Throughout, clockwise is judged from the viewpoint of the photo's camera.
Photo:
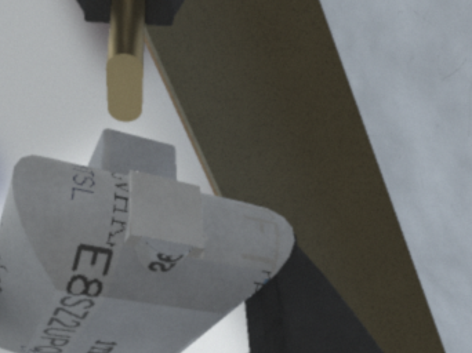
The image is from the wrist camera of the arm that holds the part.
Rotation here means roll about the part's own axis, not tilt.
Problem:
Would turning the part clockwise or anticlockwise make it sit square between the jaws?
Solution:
Anticlockwise
